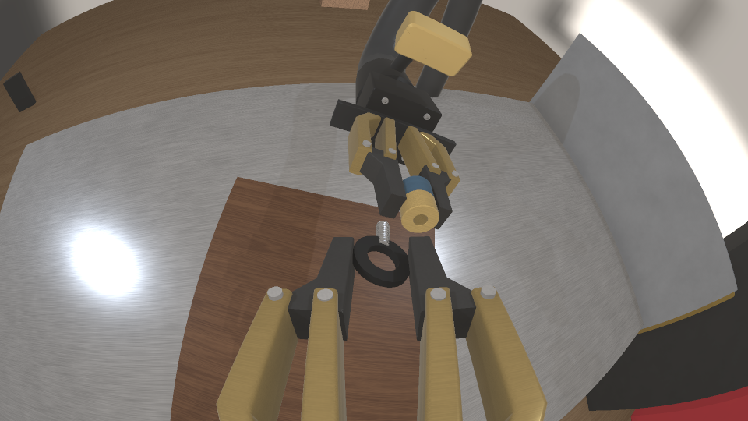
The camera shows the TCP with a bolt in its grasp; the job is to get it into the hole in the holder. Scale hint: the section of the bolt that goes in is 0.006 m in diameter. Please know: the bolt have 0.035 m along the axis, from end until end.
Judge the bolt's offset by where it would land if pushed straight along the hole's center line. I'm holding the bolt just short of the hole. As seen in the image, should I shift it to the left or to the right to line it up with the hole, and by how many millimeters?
To the right, 17.7 mm
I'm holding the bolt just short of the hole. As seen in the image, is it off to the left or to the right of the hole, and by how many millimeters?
To the left, 17.7 mm
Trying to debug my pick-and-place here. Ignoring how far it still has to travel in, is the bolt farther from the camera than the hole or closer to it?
Closer
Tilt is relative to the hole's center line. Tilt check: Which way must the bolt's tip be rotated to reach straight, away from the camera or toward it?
The tip must be rotated 10° toward the camera.
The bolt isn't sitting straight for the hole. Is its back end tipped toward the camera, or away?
Toward
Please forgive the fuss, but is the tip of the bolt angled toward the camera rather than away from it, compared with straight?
No
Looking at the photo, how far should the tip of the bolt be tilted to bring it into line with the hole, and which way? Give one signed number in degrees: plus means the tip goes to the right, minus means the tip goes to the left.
-2°
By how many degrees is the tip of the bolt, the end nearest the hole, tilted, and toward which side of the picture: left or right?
2° to the right
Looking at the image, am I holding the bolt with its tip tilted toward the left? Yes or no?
No
